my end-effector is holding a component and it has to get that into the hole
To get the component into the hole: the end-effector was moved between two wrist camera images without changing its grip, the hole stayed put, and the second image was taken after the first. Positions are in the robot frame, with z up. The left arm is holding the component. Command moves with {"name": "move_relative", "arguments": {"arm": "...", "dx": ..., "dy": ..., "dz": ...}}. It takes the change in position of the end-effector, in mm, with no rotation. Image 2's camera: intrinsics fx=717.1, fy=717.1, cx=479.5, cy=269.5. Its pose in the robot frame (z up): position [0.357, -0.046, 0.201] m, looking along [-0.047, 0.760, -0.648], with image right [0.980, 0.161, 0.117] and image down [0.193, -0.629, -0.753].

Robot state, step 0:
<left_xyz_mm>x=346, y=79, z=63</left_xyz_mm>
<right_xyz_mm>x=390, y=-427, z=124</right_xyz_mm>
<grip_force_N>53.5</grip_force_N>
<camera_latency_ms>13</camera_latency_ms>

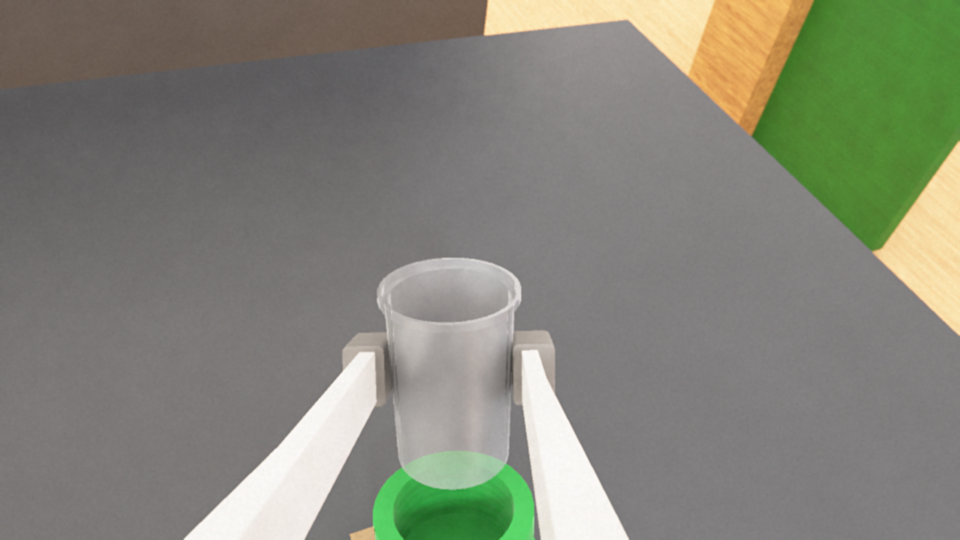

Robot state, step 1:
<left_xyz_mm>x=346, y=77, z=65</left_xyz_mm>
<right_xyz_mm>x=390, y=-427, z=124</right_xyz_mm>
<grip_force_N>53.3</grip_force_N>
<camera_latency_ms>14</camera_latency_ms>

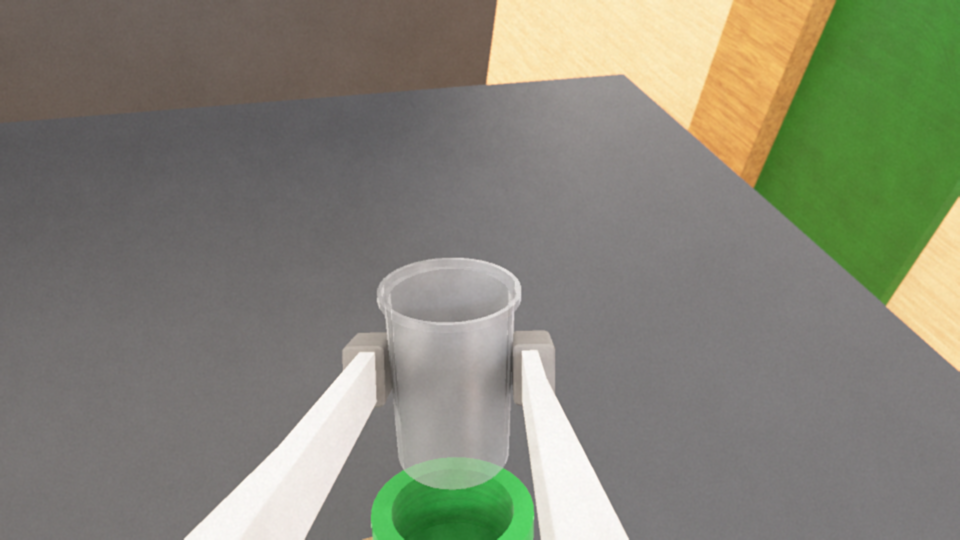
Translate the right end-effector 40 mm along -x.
{"name": "move_relative", "arguments": {"arm": "right", "dx": -40, "dy": 0, "dz": 0}}
